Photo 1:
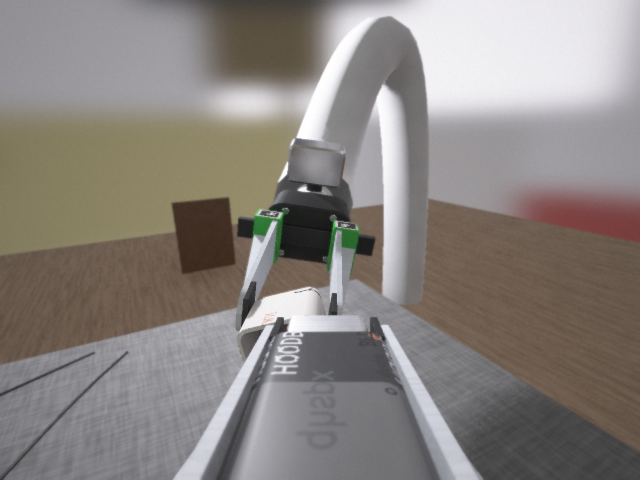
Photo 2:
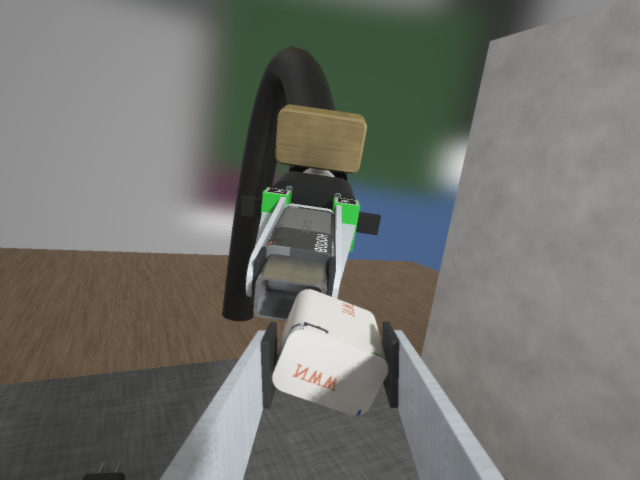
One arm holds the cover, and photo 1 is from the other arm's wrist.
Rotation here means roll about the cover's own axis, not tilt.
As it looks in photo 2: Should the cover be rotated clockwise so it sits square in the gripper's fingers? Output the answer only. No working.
No
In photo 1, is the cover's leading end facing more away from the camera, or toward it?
Toward
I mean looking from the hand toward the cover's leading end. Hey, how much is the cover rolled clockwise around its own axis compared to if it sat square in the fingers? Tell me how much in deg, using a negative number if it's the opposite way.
23
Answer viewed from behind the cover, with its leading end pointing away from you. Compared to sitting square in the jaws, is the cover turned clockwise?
Yes
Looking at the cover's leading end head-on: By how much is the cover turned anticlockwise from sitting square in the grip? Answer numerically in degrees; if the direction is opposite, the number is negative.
23
